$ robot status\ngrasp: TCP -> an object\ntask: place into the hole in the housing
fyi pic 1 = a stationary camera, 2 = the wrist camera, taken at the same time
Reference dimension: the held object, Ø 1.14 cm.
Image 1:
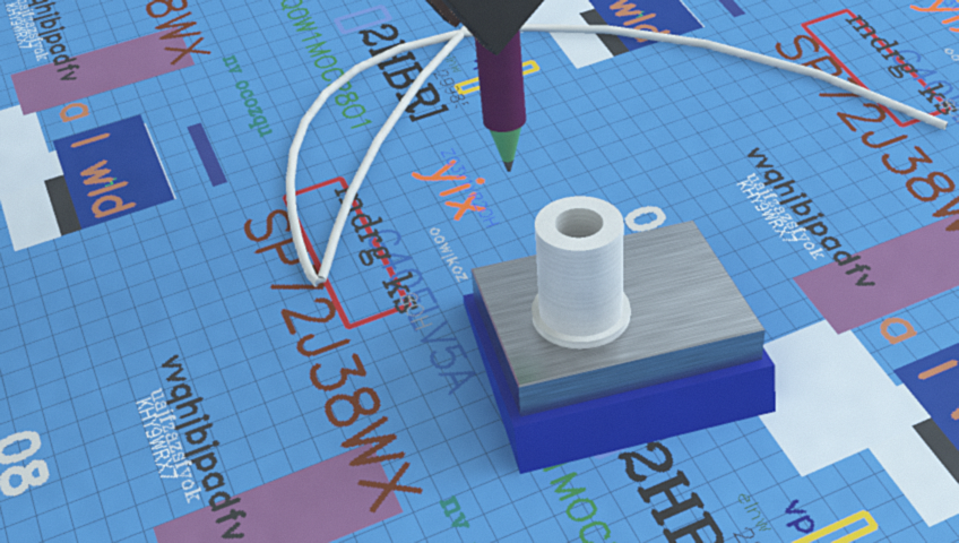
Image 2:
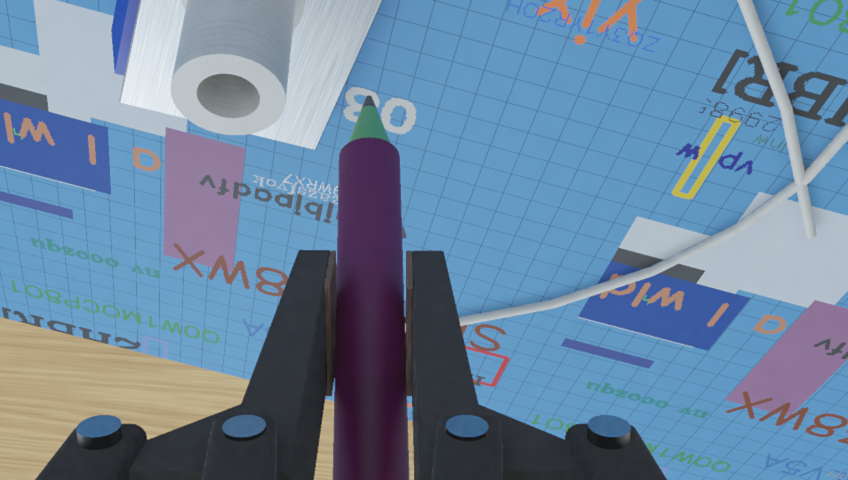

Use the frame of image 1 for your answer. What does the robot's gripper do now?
Shift the object 18 mm right and 22 mm towards the camera. Then guide it straight in.
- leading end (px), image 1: [509, 170]
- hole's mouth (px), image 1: [579, 222]
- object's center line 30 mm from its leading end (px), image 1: [500, 73]
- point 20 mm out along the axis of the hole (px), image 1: [577, 158]
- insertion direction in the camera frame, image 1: [0.07, 0.77, 0.64]
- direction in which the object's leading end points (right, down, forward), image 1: [0.09, 0.77, 0.63]
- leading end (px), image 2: [369, 97]
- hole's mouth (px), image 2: [228, 96]
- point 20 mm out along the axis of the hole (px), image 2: [217, 173]
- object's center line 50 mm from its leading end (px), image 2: [370, 312]
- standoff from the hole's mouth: 2 mm
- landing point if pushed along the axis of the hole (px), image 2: [369, 90]
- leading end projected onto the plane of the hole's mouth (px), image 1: [509, 176]

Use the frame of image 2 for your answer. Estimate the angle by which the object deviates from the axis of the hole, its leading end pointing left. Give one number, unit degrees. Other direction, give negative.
1
